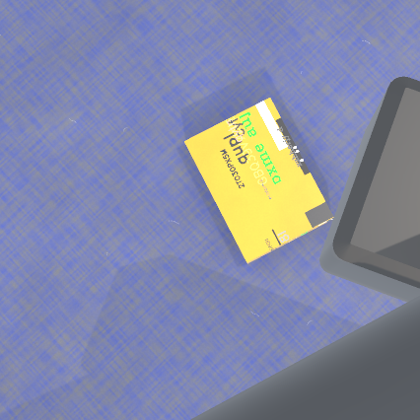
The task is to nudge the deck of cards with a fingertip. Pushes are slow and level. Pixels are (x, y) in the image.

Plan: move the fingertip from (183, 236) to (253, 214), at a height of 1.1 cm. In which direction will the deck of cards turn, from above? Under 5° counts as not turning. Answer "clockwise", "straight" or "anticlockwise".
anticlockwise
